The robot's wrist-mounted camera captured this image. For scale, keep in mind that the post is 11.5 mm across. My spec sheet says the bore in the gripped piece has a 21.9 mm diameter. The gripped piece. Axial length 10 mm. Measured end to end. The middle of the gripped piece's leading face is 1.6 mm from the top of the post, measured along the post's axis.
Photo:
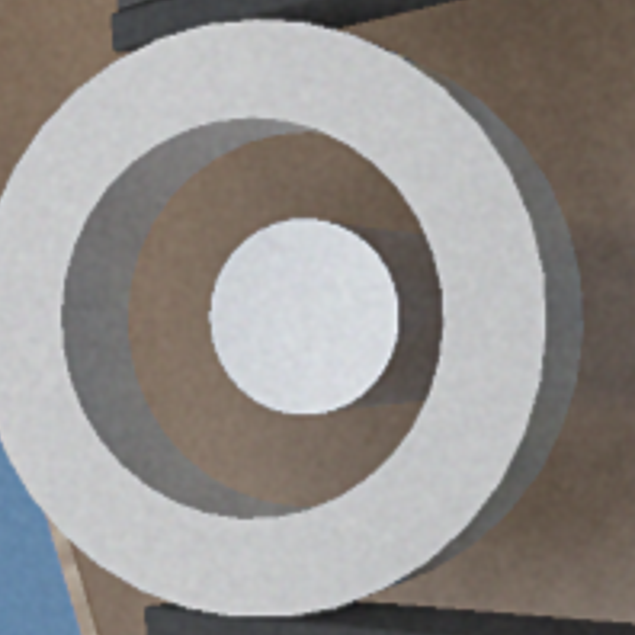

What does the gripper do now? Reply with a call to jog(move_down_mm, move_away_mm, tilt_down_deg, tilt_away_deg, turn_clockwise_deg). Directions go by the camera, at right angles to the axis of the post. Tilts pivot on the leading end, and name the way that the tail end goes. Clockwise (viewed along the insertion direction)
jog(-0.1, 0.5, 0, 0, 0)

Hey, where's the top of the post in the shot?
x=302, y=316

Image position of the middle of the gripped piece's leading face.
x=301, y=319

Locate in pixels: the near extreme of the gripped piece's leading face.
x=583, y=321

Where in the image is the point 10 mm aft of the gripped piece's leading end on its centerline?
x=245, y=318

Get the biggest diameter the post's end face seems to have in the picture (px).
195 px

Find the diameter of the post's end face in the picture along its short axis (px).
186 px

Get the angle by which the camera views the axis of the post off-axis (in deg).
17°

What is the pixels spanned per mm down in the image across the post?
16.9

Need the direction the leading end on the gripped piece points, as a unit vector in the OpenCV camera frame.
[0.43, 0.01, 0.90]

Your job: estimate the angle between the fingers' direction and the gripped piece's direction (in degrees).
57°

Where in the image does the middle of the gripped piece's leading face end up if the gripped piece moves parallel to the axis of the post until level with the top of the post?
x=310, y=319

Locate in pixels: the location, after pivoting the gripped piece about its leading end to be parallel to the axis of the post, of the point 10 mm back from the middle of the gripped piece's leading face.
x=246, y=318

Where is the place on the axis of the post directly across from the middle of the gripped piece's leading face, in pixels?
x=294, y=316
